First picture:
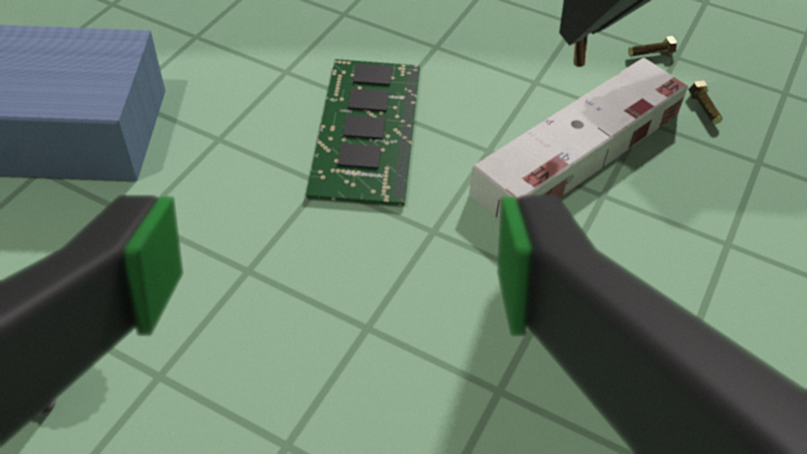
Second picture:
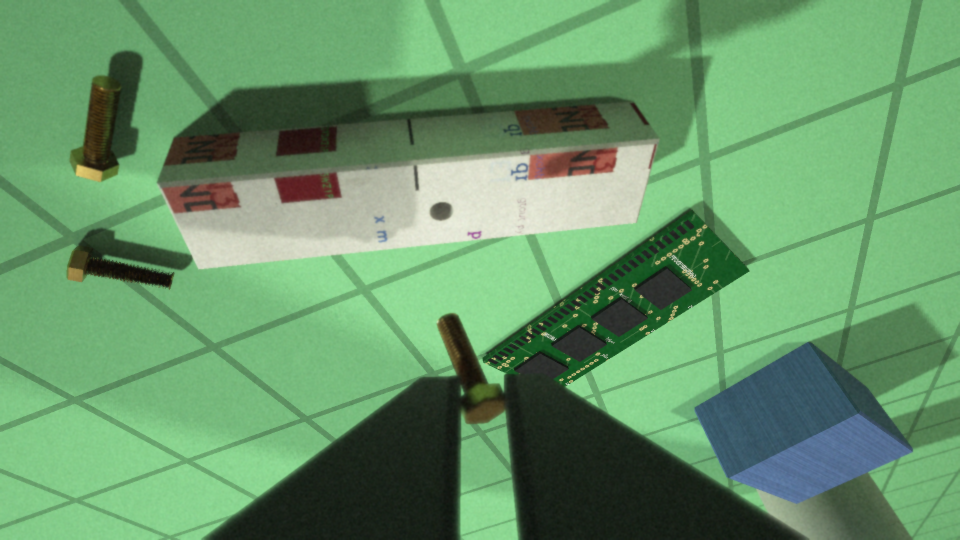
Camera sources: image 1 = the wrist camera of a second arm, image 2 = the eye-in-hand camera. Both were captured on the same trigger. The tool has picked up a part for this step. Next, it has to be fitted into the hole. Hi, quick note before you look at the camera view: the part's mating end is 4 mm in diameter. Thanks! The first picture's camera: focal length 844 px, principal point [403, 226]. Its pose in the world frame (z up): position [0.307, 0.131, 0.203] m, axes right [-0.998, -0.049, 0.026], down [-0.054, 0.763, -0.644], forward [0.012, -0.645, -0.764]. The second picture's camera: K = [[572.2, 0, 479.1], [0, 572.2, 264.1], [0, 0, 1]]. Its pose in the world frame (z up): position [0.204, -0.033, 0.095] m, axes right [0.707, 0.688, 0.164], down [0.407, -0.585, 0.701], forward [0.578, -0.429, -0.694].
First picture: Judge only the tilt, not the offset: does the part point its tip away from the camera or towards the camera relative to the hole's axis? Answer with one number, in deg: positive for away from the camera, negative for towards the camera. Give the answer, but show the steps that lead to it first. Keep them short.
Tip at [579, 63]
10 mm back along its center line: [581, 40]
If it were straight, that would be at [585, 37]
The difference has a component of 3.1 px towards the camera
At about 2.0 px/mm, that's 3.1 / 2.0 = 1.6 mm
Its back end leans asin(1.6 / 10) = 9° that way, so its tip points away from the camera
Final answer: +9

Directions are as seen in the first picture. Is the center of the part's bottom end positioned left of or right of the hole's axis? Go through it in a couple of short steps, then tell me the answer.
Tip at [579, 63], hole at [577, 124]
Gap along the axis ≈ 21.0 mm
Pushed straight in, it lands at [567, 113]
Its miss has a component of 11.9 px left
Scale that way ≈ 3.06 px/mm
Offset = 11.9 / 3.06 = 3.9 mm
Final answer: left

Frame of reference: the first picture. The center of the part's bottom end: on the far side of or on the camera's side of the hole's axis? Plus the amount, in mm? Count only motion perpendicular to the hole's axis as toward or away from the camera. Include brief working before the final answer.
The first picture: tip at [579, 63], hole at [577, 124]
The second picture: tip at [447, 320], hole at [441, 211]
Let g be the gap along the axis, d the offset away from the first picture's camera, and s the offset to the right in the first picture
s ≈ -3.9 mm
In the first picture it looks 18.7 mm out along the axis: 0.75 g + 0.66 d + 0.01 s = 18.7
In the second picture it looks -2.3 mm across the axis (right is positive): -0.89 d - 0.45 s = -2.3
Solving: g = 21.0 mm, d = 4.6 mm
Final answer: far side, 4.6 mm

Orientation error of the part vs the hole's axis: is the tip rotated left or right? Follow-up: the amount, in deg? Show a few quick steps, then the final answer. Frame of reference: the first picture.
Tip at [579, 63]
10 mm back along its center line: [581, 40]
If it were straight, that would be at [585, 37]
The difference has a component of 3.7 px left
At about 3.32 px/mm, that's 3.7 / 3.32 = 1.1 mm
Its back end leans asin(1.1 / 10) = 6° that way, so its tip points right
Final answer: right, 6°
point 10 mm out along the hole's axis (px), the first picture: [583, 101]
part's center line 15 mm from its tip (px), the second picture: [479, 395]
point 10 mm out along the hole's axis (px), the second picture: [448, 248]
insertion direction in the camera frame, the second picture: [-0.16, -0.70, 0.69]
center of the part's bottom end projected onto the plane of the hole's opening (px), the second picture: [433, 235]

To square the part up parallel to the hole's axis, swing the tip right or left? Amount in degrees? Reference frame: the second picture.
right, 11°

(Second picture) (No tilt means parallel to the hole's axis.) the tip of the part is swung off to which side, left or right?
left
